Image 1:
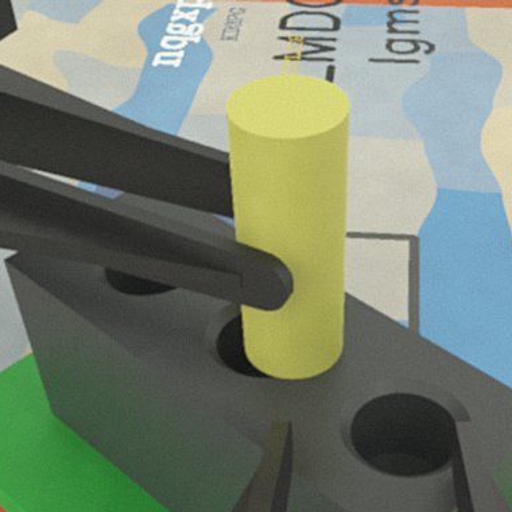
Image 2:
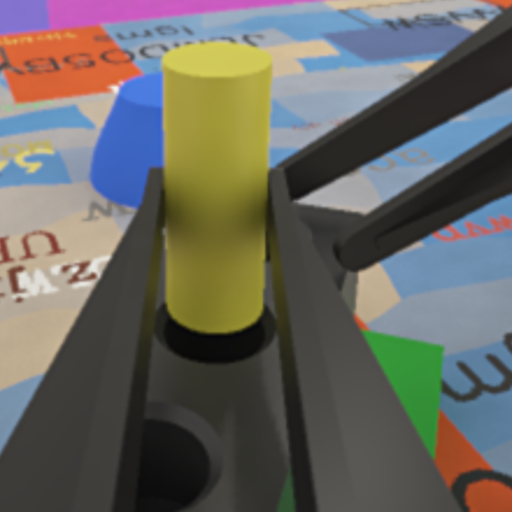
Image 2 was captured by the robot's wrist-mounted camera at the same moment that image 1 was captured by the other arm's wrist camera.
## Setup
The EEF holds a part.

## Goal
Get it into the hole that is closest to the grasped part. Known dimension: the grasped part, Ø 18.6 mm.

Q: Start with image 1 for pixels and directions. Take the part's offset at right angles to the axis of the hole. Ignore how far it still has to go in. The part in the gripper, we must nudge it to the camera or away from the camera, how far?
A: Away from the camera, 3.0 mm.
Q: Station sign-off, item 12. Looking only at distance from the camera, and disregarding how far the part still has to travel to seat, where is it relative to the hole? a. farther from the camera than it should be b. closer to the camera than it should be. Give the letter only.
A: b
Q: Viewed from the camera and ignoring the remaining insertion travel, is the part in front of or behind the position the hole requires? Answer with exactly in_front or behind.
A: in_front
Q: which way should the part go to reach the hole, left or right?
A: left
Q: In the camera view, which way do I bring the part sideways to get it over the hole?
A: To the left
